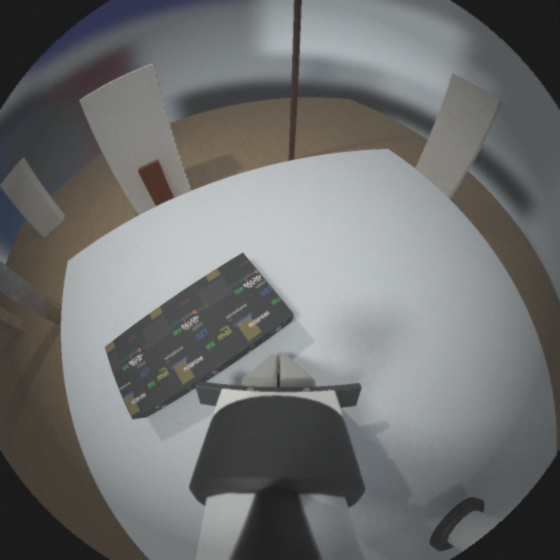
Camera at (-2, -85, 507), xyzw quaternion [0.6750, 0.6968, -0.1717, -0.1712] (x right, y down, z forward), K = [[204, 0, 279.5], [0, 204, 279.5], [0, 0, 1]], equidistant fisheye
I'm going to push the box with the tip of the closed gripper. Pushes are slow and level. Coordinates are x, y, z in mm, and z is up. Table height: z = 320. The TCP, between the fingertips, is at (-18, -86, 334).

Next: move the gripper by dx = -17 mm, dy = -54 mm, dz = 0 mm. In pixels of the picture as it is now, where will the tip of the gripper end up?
(218, 337)

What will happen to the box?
It slides, and turns counterclockwise by about 15° (seen from above).
